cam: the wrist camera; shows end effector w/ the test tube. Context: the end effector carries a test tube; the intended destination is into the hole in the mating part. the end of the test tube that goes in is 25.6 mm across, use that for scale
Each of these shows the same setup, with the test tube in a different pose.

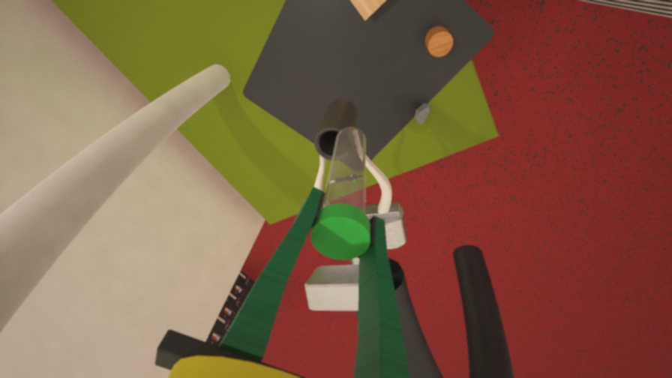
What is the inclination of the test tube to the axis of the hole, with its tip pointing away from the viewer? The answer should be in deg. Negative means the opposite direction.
+4.2
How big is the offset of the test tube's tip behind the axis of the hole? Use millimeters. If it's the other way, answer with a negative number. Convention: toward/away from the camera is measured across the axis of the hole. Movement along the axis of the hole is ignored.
-9.9
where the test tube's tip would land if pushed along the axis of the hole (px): (351, 139)
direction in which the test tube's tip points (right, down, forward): [0.11, -0.55, 0.83]

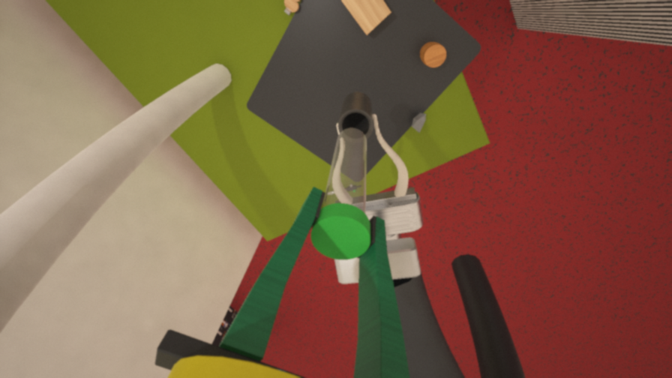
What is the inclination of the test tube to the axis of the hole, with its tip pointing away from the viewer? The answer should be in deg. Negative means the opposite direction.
-2.0
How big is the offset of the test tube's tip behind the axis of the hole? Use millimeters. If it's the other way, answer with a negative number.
+2.9
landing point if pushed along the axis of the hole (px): (352, 129)
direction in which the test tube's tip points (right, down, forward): [0.11, -0.54, 0.83]

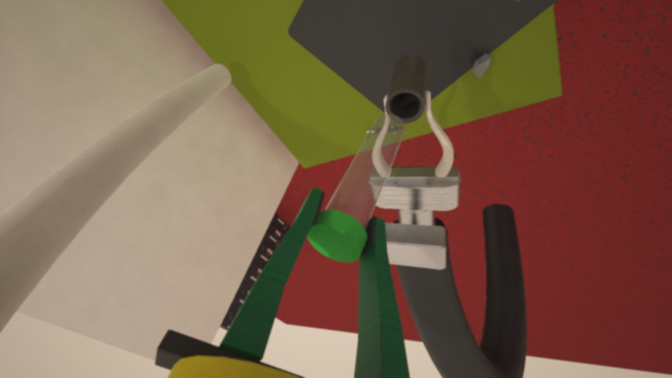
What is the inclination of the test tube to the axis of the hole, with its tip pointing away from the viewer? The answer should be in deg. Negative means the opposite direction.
+4.8
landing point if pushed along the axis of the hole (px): (393, 106)
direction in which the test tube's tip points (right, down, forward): [0.39, -0.64, 0.66]

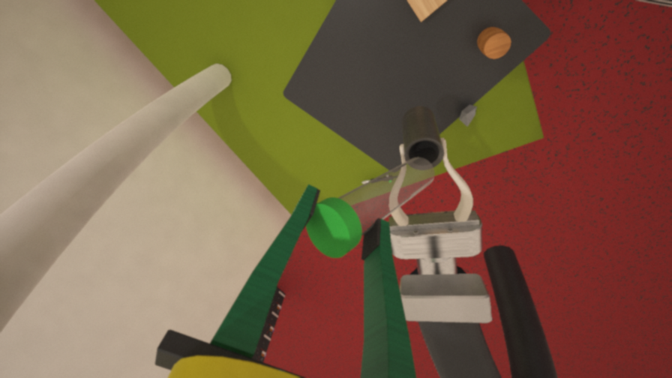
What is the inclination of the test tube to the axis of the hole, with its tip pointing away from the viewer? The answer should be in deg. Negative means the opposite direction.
+23.9
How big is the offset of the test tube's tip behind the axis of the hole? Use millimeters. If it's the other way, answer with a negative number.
+1.3
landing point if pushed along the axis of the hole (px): (417, 157)
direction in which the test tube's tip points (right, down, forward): [0.64, -0.28, 0.72]

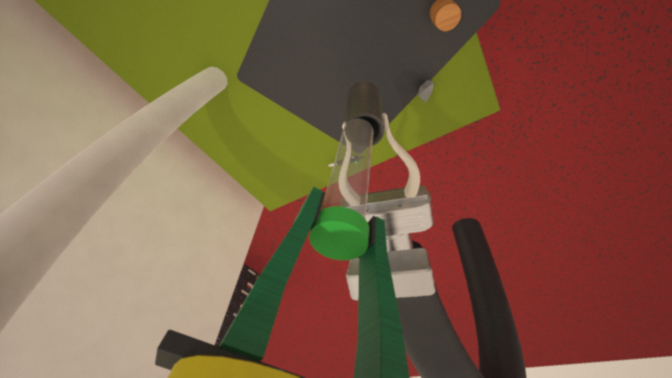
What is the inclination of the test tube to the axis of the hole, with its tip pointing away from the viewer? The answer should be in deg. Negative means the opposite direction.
+3.5
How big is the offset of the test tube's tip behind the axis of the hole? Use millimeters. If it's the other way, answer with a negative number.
-1.4
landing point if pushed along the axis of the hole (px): (358, 130)
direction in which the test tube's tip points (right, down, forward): [0.16, -0.61, 0.77]

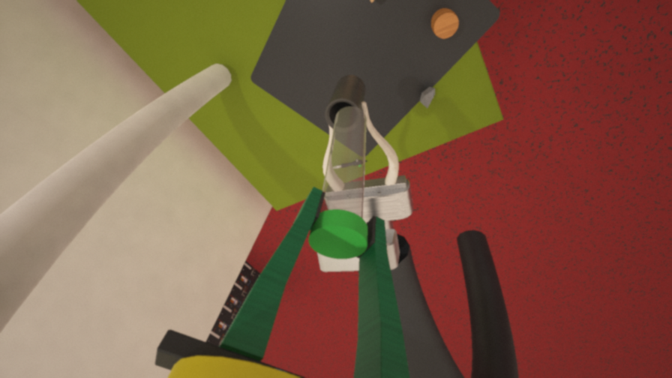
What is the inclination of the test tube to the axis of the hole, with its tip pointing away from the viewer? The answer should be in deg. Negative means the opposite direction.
-5.4
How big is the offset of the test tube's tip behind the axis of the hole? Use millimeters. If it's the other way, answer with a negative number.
-13.0
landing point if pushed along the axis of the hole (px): (354, 105)
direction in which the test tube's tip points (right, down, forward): [0.11, -0.70, 0.71]

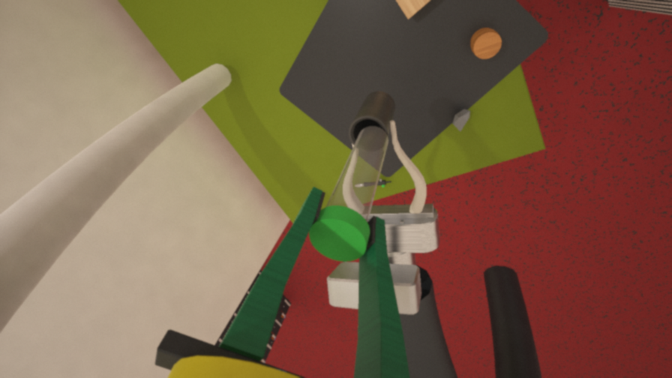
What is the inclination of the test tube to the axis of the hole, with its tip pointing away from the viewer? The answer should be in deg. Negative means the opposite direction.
-0.2
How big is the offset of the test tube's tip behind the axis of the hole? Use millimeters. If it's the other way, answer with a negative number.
+2.4
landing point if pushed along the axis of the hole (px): (373, 139)
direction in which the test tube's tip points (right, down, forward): [0.28, -0.56, 0.78]

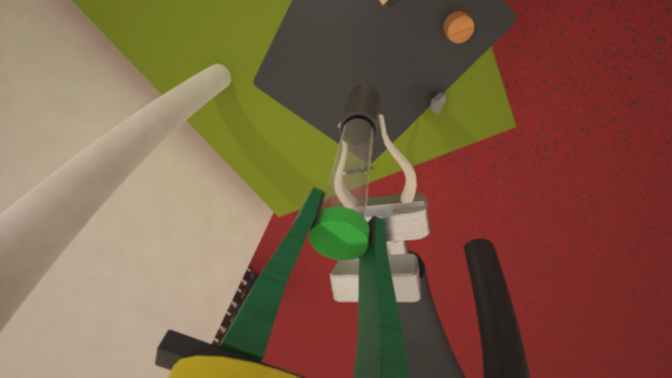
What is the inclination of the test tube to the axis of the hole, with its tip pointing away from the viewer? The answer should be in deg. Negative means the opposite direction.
0.0
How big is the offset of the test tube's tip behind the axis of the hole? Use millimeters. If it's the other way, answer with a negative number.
0.0
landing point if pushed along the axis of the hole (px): (358, 130)
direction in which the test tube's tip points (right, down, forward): [0.16, -0.61, 0.77]
